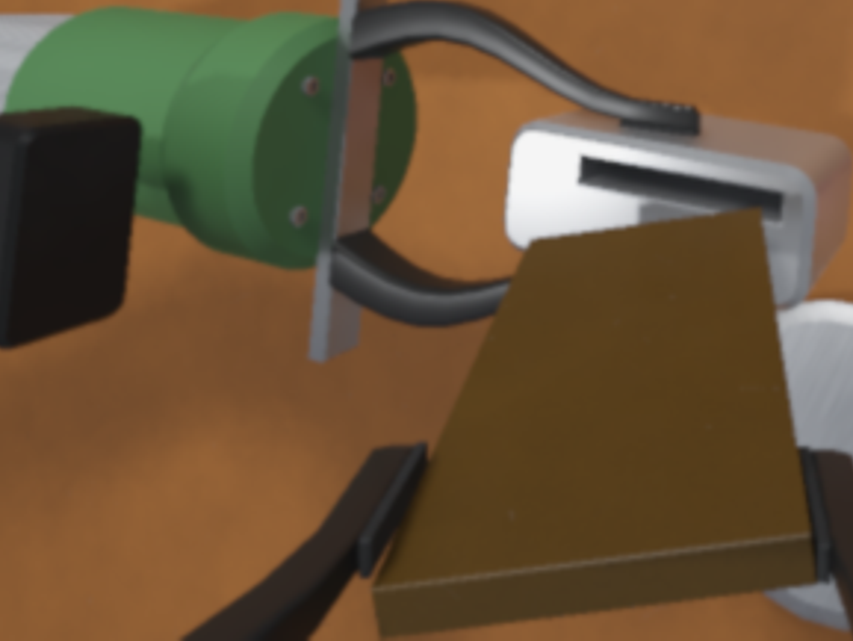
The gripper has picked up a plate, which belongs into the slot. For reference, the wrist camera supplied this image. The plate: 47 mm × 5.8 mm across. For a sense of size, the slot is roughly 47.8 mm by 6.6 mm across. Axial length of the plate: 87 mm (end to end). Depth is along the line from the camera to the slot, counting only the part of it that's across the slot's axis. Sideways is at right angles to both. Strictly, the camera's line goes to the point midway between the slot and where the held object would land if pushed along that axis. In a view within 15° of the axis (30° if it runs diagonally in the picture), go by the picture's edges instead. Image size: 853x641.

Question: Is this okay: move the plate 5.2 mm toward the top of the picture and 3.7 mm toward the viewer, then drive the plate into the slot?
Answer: Not yet. Swing the plate's back end 18 deg toward the top of the picture and 11 deg away from the viewer, pivoting on its leading end. Roll it 12 deg clockwise, as seen from its back end. Then make that move, and push it straight in.
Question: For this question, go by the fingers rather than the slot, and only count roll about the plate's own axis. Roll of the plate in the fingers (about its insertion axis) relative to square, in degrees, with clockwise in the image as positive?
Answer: -8°
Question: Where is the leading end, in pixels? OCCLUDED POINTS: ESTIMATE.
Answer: (647, 236)
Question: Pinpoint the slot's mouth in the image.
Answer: (676, 188)
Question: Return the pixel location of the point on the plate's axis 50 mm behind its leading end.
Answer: (625, 381)
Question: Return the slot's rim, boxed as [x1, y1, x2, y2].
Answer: [577, 155, 783, 224]
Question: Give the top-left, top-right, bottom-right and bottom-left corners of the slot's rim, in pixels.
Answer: (580, 155), (783, 193), (780, 224), (577, 184)
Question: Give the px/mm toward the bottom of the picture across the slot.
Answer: 4.7
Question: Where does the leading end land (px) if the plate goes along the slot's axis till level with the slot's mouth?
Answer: (675, 218)
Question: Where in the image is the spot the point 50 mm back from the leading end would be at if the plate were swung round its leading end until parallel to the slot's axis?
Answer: (518, 320)
